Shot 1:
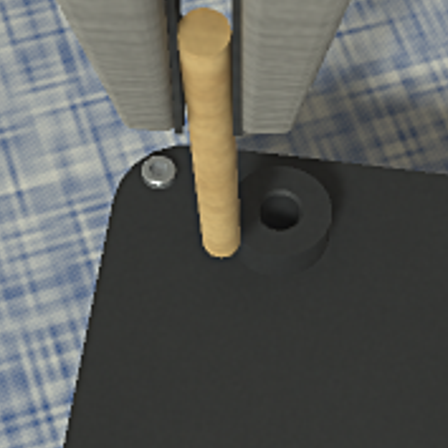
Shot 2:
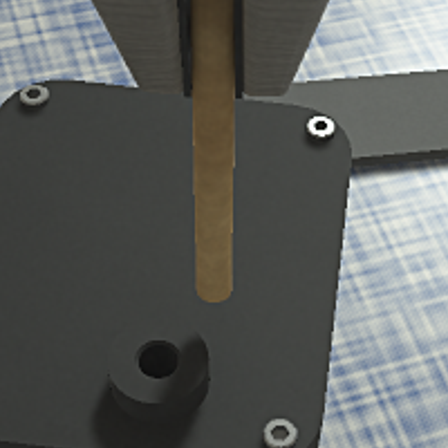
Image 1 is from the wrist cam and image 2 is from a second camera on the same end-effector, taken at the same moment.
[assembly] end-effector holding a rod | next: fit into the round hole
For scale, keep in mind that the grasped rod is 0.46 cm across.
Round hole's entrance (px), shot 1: [279, 210]
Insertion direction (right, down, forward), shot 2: [-0.03, 0.49, 0.87]
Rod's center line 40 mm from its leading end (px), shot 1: [205, 48]
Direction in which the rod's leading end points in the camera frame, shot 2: [-0.04, 0.60, 0.80]
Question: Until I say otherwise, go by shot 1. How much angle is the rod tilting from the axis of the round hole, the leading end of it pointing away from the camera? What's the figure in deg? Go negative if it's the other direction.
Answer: +8
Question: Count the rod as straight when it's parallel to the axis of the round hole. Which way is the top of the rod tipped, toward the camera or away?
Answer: toward
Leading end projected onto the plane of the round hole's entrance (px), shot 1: [222, 261]
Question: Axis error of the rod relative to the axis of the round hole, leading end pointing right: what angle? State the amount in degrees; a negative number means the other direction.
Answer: +1
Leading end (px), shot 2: [213, 289]
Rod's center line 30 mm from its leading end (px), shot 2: [213, 89]
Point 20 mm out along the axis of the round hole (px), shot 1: [284, 109]
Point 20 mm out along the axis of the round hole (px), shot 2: [146, 263]
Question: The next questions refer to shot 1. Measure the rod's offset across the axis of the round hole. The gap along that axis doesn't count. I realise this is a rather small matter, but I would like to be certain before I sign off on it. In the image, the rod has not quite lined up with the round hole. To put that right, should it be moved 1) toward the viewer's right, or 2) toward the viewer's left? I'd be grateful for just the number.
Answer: 1
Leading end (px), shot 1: [221, 239]
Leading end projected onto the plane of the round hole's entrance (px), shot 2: [214, 313]
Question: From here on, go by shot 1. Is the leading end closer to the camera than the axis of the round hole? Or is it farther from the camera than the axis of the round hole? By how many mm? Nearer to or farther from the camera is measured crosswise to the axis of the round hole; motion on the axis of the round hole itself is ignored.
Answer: Closer, 7.6 mm
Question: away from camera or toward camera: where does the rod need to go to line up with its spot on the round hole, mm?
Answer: away from camera, 7.6 mm
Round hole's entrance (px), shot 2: [158, 359]
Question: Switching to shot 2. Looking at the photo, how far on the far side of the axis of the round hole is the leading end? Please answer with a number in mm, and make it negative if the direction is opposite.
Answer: +6.9
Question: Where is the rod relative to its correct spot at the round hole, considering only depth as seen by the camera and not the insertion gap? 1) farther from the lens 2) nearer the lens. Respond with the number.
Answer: 1
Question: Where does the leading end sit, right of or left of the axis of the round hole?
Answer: Right
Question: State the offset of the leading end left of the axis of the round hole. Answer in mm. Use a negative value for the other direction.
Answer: -7.9
